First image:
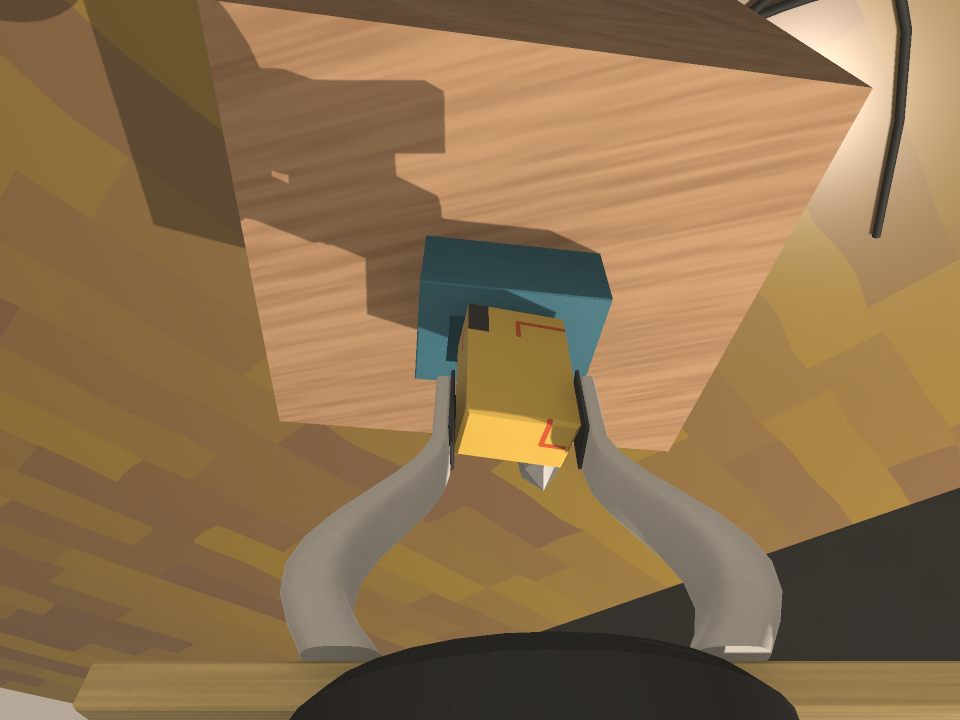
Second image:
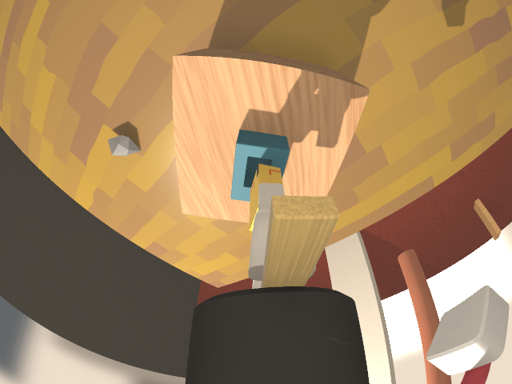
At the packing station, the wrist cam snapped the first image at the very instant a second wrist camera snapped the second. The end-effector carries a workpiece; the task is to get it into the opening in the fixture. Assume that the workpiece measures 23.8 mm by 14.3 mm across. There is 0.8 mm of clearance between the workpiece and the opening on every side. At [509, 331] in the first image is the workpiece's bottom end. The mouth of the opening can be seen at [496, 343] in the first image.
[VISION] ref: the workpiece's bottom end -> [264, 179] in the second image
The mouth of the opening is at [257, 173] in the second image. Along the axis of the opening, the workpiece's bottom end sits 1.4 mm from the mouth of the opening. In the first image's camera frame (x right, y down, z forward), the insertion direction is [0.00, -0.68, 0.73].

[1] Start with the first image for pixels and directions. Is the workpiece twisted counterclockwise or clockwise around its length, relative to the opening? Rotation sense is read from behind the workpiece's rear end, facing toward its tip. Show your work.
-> Across its tip, its midline runs from [466, 324] to [550, 338]
Matched to the opening, that would run from [466, 327] to [551, 335]
So it's rolled about 5° clockwise
Answer: Clockwise
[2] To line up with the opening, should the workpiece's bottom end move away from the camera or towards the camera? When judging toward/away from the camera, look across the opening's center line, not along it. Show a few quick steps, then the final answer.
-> The first image: tip at [509, 331], opening at [496, 343]
The second image: tip at [264, 179], opening at [257, 173]
Let g be the gap along the axis, d the offset away from the first image's camera, and s the offset to the right in the first image
s ≈ 3.5 mm
In the first image it looks -2.8 mm out along the axis: 0.66 g + 0.75 d - 0.01 s = -2.8
In the second image it looks 5.1 mm across the axis (right is positive): -1.0 d + 0.06 s = 5.1
Solving: g = 1.4 mm, d = -4.9 mm
Answer: Away
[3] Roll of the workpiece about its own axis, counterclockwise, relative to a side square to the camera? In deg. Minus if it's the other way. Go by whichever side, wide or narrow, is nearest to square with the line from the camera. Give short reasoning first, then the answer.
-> Across its tip, its midline runs from [466, 324] to [550, 338]
Square to the camera, that would run from [466, 334] to [552, 328]
So it's rolled about 17° clockwise
Answer: -17
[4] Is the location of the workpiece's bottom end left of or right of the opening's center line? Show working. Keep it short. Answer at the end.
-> Tip at [509, 331], opening at [496, 343]
Gap along the axis ≈ 1.4 mm
Pushed straight in, it lands at [509, 328]
Its miss has a component of 13.5 px right
Scale that way ≈ 3.86 px/mm
Offset = 13.5 / 3.86 = 3.5 mm
Answer: Right
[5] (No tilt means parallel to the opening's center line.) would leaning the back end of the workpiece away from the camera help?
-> yes
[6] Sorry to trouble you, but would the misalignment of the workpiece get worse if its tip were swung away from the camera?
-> Yes
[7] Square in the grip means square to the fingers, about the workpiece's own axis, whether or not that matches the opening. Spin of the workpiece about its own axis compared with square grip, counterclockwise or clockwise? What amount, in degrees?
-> 12° clockwise
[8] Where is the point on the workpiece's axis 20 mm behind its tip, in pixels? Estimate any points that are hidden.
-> [512, 386]
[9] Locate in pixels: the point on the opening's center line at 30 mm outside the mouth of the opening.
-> [498, 432]
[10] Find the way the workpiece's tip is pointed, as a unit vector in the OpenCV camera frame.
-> [0.00, -0.66, 0.75]
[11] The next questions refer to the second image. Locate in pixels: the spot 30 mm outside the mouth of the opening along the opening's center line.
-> [255, 205]
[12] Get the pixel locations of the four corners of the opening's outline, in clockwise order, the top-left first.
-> [247, 156], [272, 159], [265, 189], [243, 186]
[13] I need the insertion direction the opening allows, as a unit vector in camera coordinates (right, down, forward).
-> [0.03, -0.66, 0.75]
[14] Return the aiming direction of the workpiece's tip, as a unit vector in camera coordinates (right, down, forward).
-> [0.00, -0.66, 0.75]
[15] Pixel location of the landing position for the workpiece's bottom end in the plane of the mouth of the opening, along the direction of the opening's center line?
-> [264, 178]
